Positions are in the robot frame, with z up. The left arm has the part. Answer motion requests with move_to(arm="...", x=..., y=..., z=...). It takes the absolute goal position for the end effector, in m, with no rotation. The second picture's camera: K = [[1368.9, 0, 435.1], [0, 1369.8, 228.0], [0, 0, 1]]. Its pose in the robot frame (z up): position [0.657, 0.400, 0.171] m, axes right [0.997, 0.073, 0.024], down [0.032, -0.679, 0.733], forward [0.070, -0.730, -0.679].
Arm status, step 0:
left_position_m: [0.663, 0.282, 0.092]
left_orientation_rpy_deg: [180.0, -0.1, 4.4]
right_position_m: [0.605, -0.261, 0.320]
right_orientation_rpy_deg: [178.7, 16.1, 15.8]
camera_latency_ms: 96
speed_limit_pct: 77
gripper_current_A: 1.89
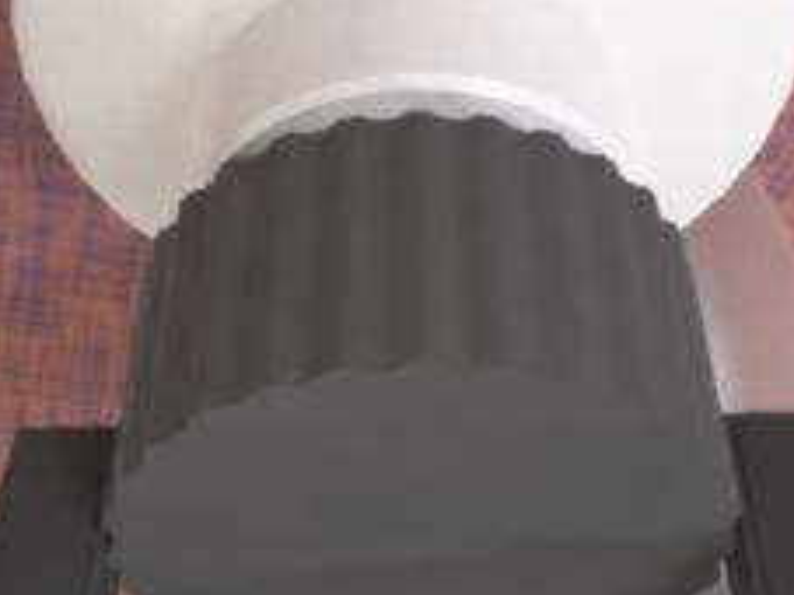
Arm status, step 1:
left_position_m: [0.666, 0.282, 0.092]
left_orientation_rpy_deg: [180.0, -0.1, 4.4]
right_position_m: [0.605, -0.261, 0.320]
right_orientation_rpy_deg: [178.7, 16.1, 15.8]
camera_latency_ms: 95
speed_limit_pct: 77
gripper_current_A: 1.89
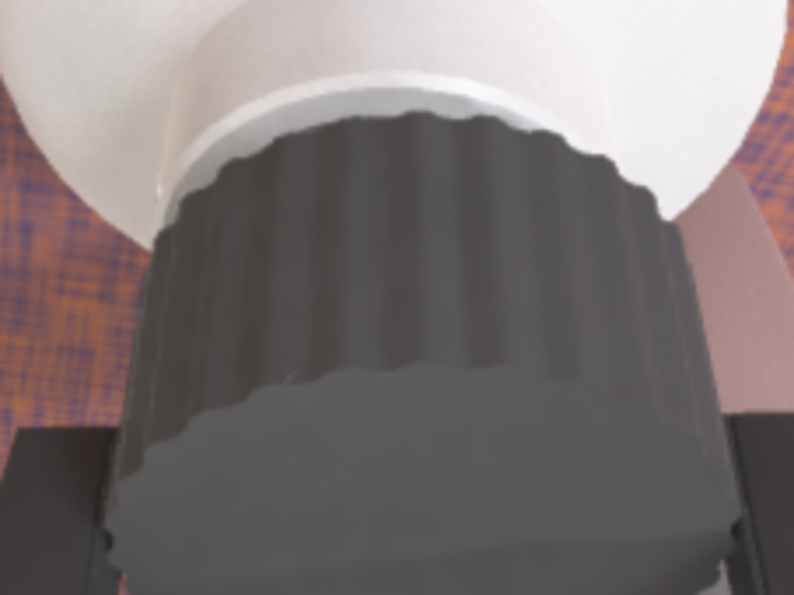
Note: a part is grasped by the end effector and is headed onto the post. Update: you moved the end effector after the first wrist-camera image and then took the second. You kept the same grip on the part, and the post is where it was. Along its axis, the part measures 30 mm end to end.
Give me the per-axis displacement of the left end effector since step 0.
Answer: [0.003, 0.000, 0.000]
